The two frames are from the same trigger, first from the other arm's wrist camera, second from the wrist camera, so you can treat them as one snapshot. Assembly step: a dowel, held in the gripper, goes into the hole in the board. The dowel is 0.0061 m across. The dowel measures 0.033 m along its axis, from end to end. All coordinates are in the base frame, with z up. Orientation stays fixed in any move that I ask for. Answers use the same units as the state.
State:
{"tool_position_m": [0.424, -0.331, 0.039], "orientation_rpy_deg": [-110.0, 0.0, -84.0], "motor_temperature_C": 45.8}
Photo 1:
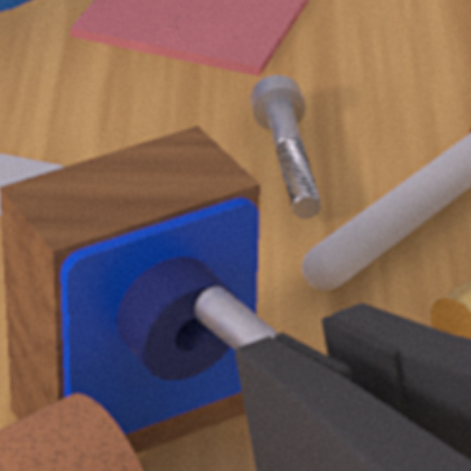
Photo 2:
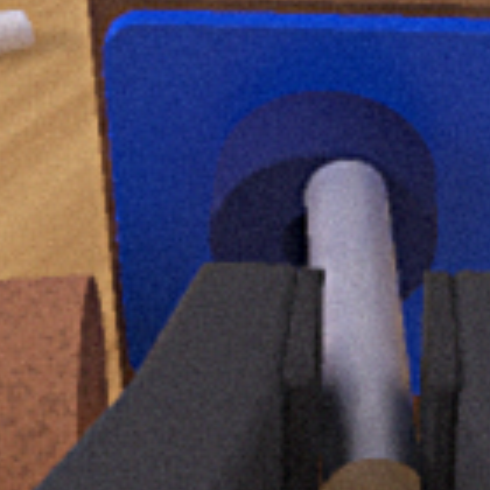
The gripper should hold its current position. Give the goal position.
[0.424, -0.331, 0.039]
